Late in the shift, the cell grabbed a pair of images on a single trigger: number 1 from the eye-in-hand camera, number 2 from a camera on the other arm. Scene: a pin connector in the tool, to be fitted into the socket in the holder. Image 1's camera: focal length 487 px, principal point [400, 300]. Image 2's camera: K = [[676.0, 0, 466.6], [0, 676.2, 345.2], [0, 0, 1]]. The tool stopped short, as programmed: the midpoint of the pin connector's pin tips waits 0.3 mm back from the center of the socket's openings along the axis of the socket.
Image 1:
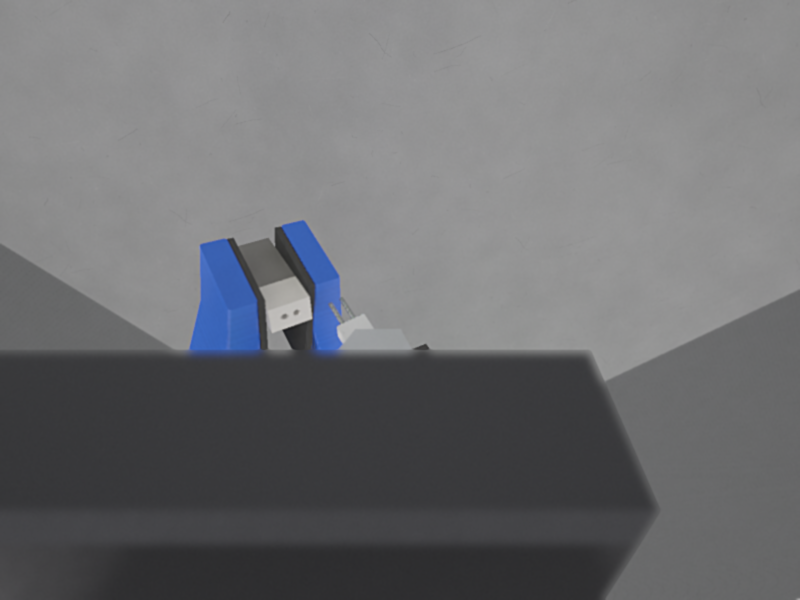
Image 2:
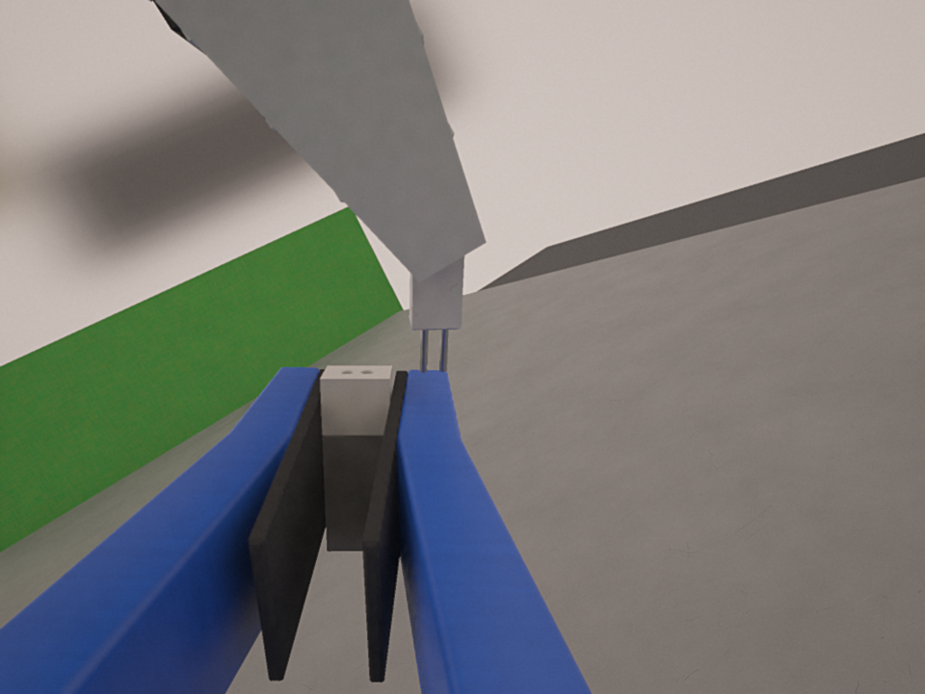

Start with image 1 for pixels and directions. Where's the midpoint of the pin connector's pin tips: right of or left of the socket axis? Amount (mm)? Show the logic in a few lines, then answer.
Tip at [335, 301], socket at [290, 314]
Gap along the axis ≈ 0.3 mm
Pushed straight in, it lands at [335, 300]
Its miss has a component of 44.9 px right
Scale that way ≈ 4.96 px/mm
Offset = 44.9 / 4.96 = 9.1 mm
Final answer: 9.1 mm right
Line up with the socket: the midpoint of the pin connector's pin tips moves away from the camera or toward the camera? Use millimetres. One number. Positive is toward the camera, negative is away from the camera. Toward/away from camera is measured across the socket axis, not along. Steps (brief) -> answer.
Image 1: tip at [335, 301], socket at [290, 314]
Image 2: tip at [433, 370], socket at [357, 372]
Let g be the gap along the axis, d the offset away from image 1's camera, and s the offset to the right in image 1
s ≈ 9.1 mm
In image 1 it looks 2.3 mm out along the axis: 0.7 g + 0.71 d - 0.05 s = 2.3
In image 2 it looks -0.1 mm out along the axis: 0.96 g - 0.27 d + 0.07 s = -0.1
Solving: g = 0.3 mm, d = 3.6 mm
Final answer: 3.6
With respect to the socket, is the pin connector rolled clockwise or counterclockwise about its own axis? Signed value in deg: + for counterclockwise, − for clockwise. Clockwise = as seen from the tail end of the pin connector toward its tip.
7
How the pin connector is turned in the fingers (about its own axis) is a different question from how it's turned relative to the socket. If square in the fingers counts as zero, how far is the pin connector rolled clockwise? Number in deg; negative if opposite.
-7
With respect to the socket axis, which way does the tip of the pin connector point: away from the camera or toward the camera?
toward
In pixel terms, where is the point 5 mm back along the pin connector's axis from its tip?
[346, 318]
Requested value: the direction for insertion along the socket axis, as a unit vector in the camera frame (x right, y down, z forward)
[-0.51, -0.58, 0.63]
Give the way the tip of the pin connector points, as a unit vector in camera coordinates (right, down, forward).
[-0.52, -0.71, 0.48]
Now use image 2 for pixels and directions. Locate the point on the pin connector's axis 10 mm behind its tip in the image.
[435, 298]
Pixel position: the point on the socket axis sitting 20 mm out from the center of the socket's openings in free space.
[353, 213]
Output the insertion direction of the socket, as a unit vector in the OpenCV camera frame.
[-0.02, 0.97, 0.24]
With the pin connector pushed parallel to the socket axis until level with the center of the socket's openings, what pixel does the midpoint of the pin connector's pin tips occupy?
[433, 372]
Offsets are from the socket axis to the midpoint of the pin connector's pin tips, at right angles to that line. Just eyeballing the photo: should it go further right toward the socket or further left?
It should go further left.
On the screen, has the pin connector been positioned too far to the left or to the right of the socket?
It has been positioned too far to the right.
